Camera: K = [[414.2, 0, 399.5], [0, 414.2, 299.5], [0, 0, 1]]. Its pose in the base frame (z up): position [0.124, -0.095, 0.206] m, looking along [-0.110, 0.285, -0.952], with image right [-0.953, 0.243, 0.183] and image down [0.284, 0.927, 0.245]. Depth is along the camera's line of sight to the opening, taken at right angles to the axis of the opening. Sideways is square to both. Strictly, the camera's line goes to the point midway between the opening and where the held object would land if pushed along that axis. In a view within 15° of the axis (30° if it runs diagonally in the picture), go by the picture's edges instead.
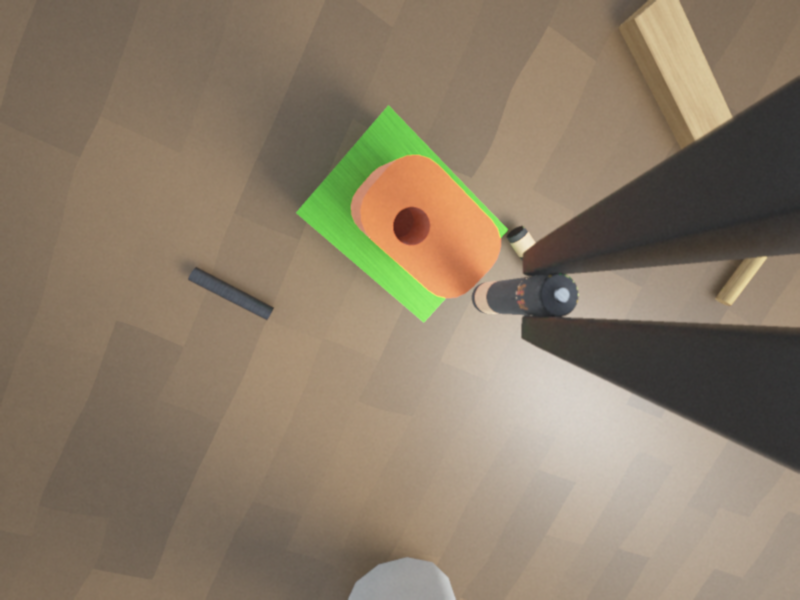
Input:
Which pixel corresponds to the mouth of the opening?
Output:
(411, 226)
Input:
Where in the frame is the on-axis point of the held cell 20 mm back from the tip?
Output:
(512, 296)
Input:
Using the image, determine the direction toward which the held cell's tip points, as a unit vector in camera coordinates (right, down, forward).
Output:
[-0.19, 0.01, 0.98]
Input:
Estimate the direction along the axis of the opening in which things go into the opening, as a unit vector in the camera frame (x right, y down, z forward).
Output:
[-0.18, -0.25, 0.95]
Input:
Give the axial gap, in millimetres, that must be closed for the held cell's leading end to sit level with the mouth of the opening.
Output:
Hard to tell from nearly end-on: roughly 0 to 8 mm. A side view would settle it.
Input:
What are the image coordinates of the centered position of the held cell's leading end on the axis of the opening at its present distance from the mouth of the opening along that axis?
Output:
(414, 227)
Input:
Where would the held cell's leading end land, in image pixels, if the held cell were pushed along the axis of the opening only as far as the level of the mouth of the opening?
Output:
(481, 295)
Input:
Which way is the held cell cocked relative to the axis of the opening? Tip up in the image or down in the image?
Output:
down
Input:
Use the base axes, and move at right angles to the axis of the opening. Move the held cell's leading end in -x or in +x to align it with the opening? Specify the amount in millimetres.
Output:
18 mm +x
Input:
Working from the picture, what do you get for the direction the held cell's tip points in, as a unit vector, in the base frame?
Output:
[0.08, 0.24, -0.97]
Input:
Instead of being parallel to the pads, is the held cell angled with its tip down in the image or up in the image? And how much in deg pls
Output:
0.0°
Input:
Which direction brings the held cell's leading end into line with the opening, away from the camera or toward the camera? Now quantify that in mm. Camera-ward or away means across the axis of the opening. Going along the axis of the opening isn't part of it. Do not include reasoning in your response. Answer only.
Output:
34 mm toward
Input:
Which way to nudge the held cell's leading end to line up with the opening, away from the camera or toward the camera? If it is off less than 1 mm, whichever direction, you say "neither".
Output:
toward
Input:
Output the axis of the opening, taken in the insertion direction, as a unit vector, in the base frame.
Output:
[0.00, 0.00, -1.00]
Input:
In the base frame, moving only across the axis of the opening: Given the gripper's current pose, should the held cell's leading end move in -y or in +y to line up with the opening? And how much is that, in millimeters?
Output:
30 mm -y
